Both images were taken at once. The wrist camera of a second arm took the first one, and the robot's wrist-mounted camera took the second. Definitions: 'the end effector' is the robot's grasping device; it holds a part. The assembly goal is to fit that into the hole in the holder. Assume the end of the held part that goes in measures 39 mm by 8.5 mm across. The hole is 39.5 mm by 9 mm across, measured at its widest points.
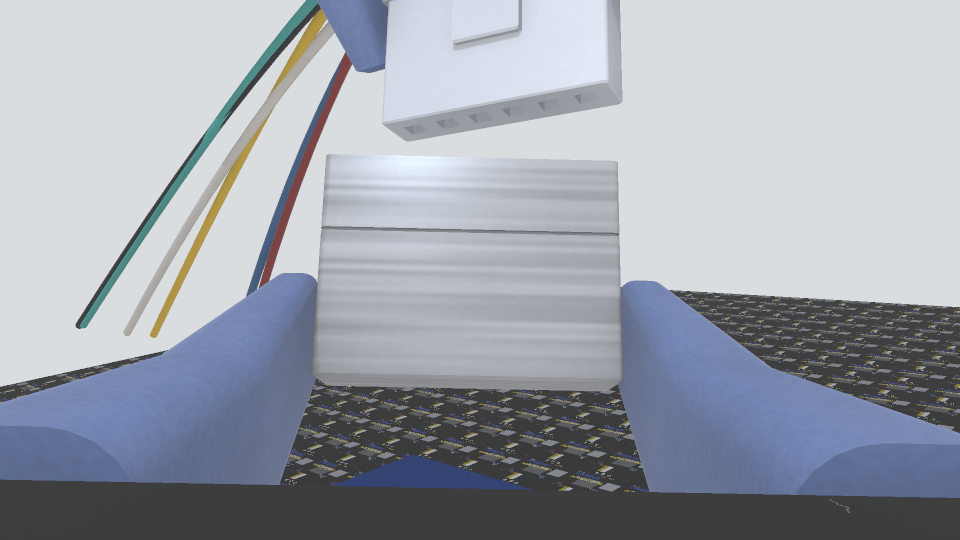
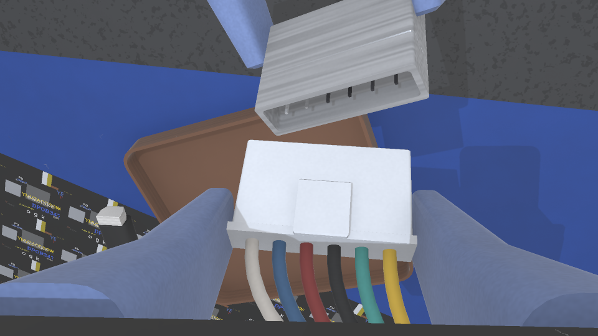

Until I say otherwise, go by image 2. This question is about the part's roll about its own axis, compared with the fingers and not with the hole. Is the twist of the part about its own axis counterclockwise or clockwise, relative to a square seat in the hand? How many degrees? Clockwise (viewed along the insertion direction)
0 degrees
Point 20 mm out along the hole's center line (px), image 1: (474, 53)
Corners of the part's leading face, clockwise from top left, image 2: (247, 138), (411, 149), (405, 169), (251, 159)
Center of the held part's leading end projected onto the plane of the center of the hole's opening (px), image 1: (497, 182)
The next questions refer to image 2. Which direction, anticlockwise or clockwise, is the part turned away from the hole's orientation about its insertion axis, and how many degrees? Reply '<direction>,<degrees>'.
clockwise,26
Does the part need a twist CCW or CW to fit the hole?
It needs a 26° twist CCW.
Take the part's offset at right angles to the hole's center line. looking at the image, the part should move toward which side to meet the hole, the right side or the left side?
the right side
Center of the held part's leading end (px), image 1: (498, 114)
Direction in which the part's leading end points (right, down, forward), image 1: [-0.02, 0.97, -0.25]
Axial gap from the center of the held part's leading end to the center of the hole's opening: 11.6 mm
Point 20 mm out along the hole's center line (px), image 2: (333, 170)
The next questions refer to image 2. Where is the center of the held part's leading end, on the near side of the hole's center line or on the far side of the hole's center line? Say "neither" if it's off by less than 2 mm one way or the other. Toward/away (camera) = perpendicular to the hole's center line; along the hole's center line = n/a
Far side
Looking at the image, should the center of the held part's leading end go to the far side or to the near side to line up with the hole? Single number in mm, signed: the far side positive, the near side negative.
-5.6
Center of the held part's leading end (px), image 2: (327, 154)
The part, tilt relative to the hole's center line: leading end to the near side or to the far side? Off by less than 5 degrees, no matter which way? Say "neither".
neither
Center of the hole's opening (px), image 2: (338, 103)
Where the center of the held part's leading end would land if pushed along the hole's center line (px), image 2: (331, 117)
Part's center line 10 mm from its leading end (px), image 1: (498, 58)
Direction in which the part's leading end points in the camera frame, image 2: [0.10, -0.82, 0.56]
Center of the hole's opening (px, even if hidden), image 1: (471, 172)
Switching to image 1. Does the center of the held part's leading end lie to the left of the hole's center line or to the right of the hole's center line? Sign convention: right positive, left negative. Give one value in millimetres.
+3.9
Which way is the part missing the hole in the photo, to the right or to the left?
It's missing it to the right.
